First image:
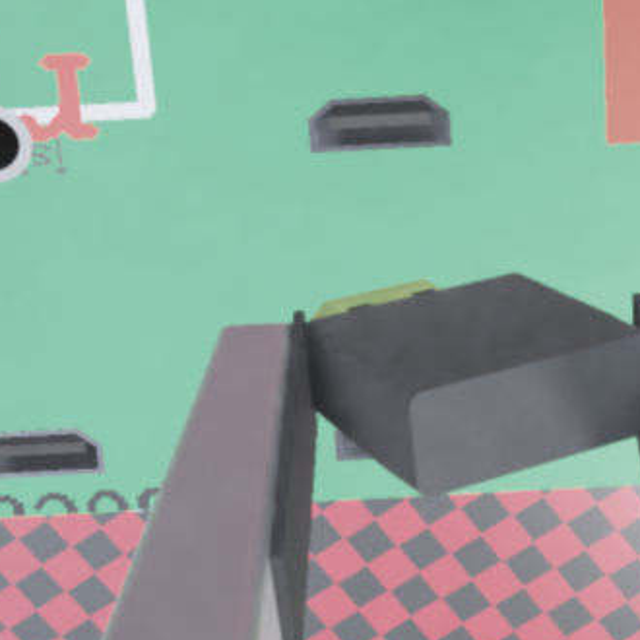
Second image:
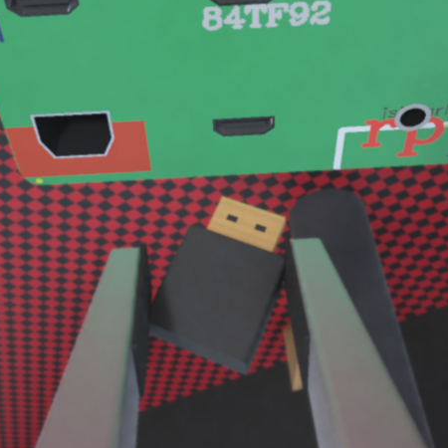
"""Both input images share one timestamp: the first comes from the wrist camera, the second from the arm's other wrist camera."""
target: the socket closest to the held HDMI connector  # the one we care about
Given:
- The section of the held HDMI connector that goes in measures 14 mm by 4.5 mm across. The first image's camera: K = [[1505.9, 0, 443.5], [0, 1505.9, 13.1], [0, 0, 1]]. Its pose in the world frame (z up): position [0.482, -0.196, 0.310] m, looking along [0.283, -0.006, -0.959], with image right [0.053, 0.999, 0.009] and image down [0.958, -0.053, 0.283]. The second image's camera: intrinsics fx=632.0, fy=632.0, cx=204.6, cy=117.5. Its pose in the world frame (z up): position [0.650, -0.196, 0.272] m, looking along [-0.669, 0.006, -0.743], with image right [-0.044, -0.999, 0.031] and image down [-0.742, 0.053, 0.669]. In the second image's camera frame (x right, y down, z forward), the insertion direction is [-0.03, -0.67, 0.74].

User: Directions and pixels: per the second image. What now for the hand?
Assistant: Tilt the held HDMI connector's rear end 27° right and 9° towards the camera, pivoting on its leading end. Move the held HDMI connector 6.1 mm away from the camera. Then push it straight in.
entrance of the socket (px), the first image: (379, 123)
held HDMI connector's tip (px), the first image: (376, 313)
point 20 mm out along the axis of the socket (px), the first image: (372, 195)
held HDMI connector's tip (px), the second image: (253, 211)
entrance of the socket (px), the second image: (243, 126)
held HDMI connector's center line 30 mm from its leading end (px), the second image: (196, 345)
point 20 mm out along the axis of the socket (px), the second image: (250, 185)
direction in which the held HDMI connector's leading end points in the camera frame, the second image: [0.40, -0.75, 0.54]
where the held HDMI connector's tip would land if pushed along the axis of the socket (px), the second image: (242, 108)
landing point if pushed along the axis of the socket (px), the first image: (386, 174)
